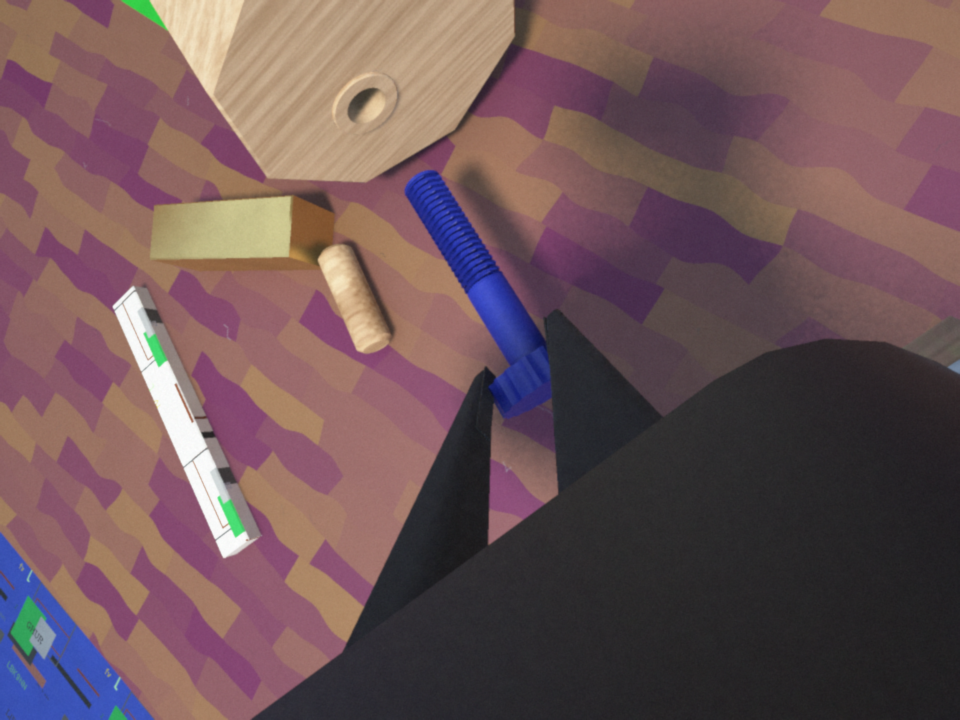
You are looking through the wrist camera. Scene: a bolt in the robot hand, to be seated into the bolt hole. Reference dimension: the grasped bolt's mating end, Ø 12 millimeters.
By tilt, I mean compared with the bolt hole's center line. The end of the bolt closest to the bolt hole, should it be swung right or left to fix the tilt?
It should be swung left.

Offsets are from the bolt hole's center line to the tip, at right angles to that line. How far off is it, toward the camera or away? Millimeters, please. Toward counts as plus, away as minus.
-1.5 mm

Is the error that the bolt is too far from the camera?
Yes
